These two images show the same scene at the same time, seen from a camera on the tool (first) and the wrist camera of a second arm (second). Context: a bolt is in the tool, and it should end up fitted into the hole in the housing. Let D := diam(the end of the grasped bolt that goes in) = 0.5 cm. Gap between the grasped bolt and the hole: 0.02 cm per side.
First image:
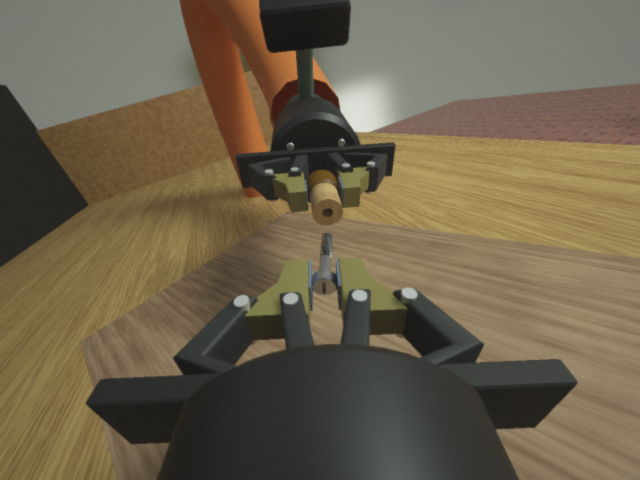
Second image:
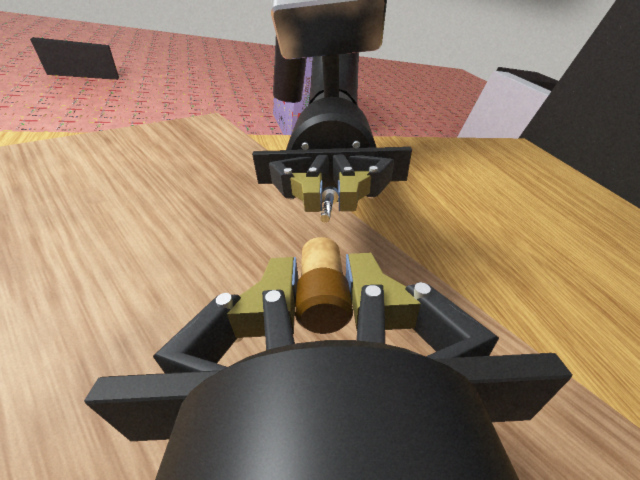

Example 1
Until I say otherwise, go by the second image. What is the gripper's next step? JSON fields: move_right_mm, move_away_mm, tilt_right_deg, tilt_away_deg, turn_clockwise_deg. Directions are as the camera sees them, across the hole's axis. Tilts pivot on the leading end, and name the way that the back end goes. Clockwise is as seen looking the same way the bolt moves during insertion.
{"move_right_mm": -2.9, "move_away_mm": 2.3, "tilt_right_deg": -9, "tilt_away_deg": -3, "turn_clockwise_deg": 0}
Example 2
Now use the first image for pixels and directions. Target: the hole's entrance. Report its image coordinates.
(327, 212)
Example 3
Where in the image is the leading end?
(327, 236)
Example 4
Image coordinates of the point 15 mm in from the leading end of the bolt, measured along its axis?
(325, 259)
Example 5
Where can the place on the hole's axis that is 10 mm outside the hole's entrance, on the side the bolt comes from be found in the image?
(330, 223)
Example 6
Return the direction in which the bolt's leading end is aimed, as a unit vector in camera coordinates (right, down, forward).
[0.06, -0.64, 0.76]
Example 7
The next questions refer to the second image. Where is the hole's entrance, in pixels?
(320, 252)
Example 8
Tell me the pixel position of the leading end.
(324, 218)
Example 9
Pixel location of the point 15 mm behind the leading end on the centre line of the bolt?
(328, 204)
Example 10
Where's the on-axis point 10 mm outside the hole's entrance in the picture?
(320, 238)
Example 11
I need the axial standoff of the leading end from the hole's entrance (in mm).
23.3 mm
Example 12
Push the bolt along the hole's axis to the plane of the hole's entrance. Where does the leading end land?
(327, 247)
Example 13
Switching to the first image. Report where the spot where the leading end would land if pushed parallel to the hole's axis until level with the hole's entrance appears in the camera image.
(321, 209)
